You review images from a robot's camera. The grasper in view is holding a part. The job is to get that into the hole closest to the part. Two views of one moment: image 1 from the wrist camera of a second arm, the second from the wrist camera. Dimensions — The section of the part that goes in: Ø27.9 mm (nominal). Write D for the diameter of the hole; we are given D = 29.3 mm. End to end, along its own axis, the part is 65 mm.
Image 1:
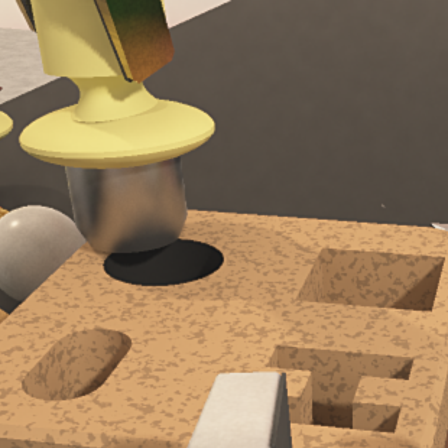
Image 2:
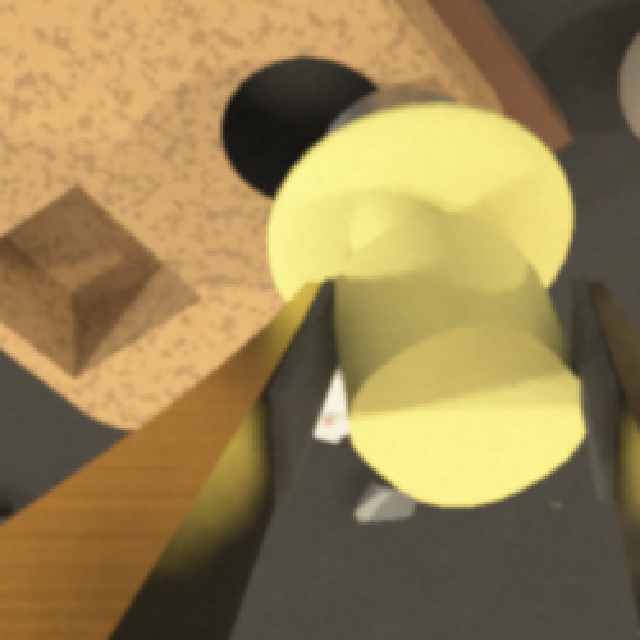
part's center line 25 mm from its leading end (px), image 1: [119, 138]
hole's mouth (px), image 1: [164, 261]
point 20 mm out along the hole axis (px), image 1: [155, 181]
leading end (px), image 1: [134, 238]
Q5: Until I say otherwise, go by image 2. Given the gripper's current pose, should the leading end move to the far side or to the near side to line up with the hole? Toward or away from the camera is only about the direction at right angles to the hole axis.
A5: near side
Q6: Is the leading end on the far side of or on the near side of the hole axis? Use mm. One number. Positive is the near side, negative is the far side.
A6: -2.3
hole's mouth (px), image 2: [309, 135]
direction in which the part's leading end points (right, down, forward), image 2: [-0.20, -0.57, 0.80]
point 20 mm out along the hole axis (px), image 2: [308, 201]
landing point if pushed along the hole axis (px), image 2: [398, 142]
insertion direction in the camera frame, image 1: [-0.01, 0.84, 0.54]
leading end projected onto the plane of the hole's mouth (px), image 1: [135, 242]
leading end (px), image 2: [399, 145]
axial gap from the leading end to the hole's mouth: 1.1 mm
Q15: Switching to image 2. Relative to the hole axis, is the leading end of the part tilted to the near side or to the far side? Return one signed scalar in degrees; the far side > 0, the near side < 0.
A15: -1
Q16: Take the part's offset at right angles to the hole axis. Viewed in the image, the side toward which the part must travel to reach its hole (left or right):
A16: Left
